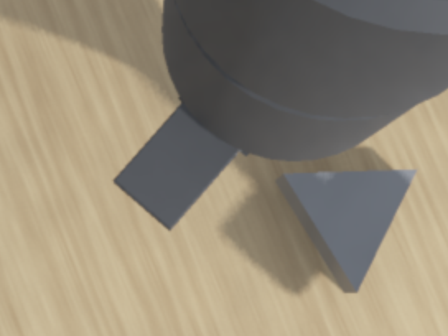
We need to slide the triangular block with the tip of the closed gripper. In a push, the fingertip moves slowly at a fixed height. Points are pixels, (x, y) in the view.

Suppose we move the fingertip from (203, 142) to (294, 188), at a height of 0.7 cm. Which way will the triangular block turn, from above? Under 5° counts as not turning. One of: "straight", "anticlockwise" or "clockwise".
straight
